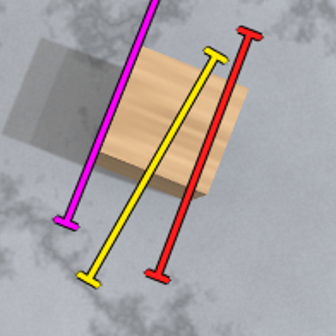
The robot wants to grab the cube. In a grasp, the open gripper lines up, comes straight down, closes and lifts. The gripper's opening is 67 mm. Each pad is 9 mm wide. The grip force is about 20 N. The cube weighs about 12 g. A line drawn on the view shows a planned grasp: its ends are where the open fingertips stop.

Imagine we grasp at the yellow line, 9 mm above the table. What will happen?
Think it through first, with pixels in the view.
Open fingertips: (88, 279) and (215, 55)
Way in: clear.
The fingers overlap it by 19 mm from their tips.
Width at the pads: 27 mm
Once gripped, the pads press on it head-on.
Weight: about 12 g
Center of mass: (165, 127), 2 mm horizontally from the middle of where it's gripped
The pads can hold that.
Answer: It's held firmly, and lifts cleanly.
